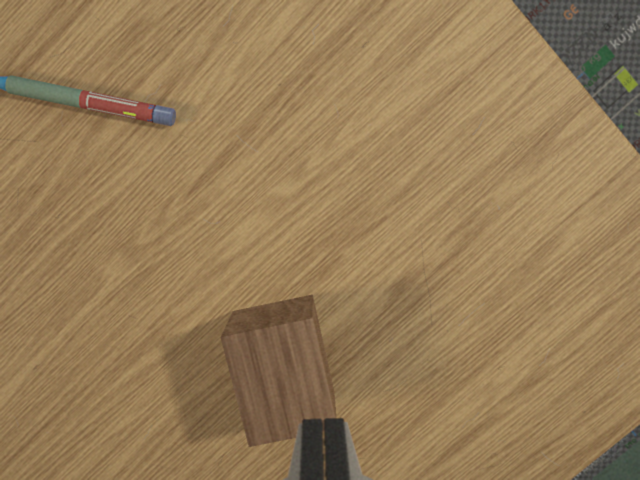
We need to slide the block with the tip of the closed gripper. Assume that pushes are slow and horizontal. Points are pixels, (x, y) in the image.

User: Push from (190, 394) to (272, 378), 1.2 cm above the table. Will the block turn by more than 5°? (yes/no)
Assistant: yes

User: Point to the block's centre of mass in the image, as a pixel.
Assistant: (282, 367)
